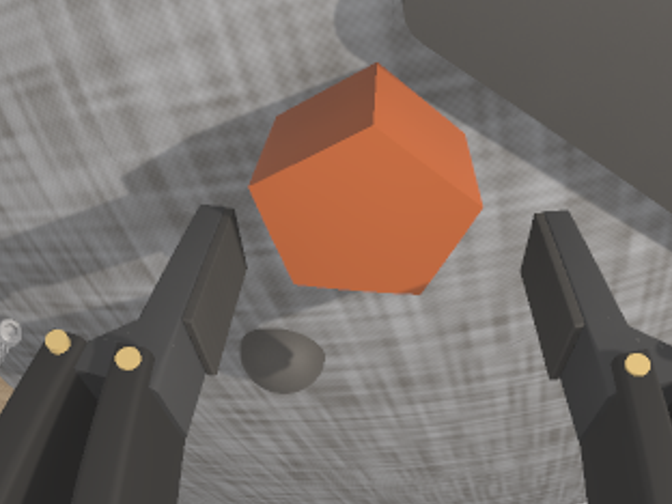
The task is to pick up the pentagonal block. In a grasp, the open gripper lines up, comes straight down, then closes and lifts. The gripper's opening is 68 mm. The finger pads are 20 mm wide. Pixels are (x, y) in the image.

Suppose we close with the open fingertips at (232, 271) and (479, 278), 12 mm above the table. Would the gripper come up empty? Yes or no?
Yes
